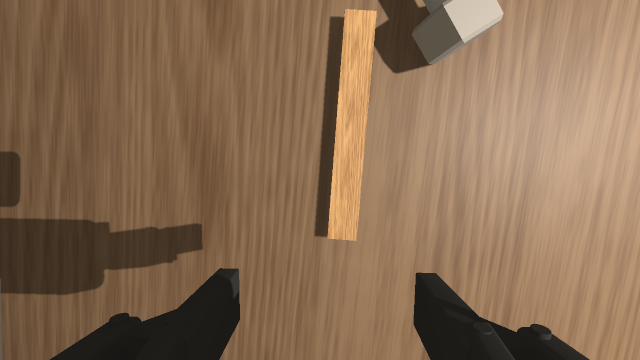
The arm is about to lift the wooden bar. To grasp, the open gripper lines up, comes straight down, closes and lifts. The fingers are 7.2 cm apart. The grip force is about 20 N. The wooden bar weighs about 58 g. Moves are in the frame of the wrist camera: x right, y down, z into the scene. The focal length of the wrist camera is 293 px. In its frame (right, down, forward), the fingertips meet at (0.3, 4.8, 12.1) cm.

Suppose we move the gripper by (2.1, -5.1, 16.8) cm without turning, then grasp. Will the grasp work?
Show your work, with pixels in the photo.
Open fingertips: (307, 176) and (380, 177)
Their height above the table: 0.7 cm
Way in: clear.
The fingers overlap it by 0.9 cm from their tips.
They meet a corner or a slope.
That's too steep for friction to hold.
Answer: No

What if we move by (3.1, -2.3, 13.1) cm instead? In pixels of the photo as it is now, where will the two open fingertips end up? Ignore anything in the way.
(316, 208) and (401, 209)

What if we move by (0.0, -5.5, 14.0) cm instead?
(282, 172) and (363, 173)

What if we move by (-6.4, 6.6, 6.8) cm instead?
(169, 355) and (279, 358)

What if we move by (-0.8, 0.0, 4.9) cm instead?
(249, 262) and (373, 264)

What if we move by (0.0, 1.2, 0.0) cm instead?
(239, 324) and (414, 329)

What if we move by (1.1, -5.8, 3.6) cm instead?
(279, 160) and (413, 162)

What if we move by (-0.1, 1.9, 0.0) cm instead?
(237, 339) and (412, 345)
